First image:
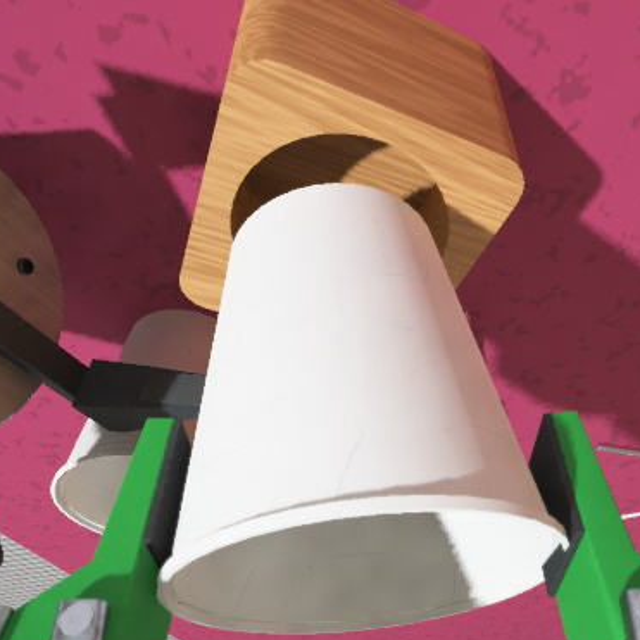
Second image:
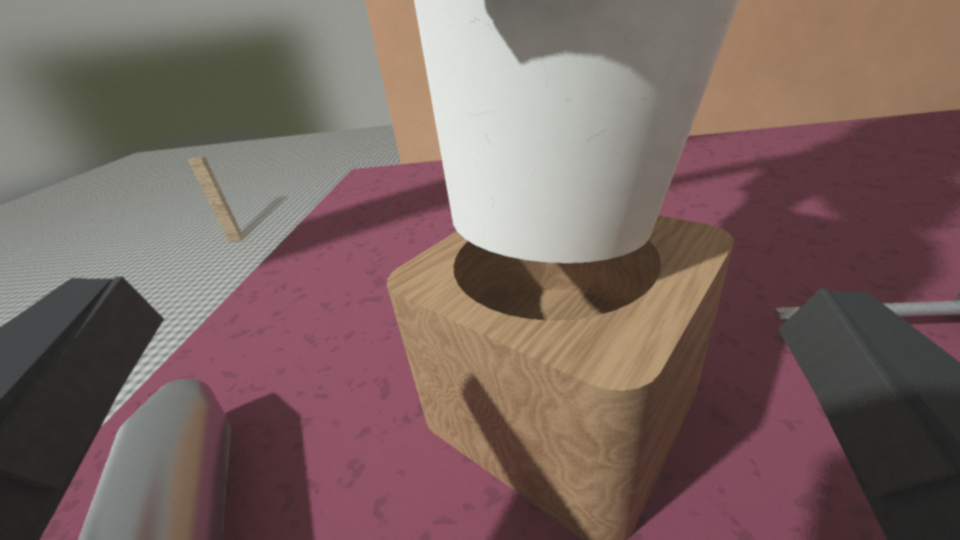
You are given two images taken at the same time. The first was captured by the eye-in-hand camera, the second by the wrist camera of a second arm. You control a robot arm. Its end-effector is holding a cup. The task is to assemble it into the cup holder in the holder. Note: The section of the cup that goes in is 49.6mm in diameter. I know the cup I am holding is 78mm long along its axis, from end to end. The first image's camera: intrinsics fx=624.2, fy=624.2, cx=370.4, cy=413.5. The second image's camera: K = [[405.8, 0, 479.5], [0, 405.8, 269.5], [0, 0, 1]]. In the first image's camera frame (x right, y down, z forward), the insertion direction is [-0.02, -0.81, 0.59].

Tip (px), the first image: [333, 267]
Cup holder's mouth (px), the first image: [340, 236]
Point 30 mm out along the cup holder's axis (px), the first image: [339, 320]
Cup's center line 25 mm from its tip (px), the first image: [342, 349]
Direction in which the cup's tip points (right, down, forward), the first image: [-0.11, -0.86, 0.51]
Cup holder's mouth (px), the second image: [552, 256]
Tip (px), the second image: [549, 218]
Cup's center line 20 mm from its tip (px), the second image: [555, 138]
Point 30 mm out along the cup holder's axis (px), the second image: [549, 147]
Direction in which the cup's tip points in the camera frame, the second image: [0.00, 0.88, 0.48]
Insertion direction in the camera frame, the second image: [0.11, 0.84, 0.53]
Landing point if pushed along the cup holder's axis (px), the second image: [550, 258]
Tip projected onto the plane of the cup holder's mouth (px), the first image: [334, 235]

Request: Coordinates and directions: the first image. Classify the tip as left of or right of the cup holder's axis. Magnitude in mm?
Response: 1.5 mm left

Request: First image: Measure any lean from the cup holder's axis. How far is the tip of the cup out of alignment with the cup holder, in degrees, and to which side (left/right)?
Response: 5 degrees, left

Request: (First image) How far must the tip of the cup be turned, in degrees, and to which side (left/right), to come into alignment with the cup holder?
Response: 5 degrees, right

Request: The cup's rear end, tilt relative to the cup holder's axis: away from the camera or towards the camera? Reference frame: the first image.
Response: Away

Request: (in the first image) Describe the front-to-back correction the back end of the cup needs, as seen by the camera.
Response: Leaning toward the camera

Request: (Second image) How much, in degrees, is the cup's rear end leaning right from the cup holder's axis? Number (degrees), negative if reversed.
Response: 6

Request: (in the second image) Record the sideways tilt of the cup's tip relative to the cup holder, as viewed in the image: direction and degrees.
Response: Left, 6°
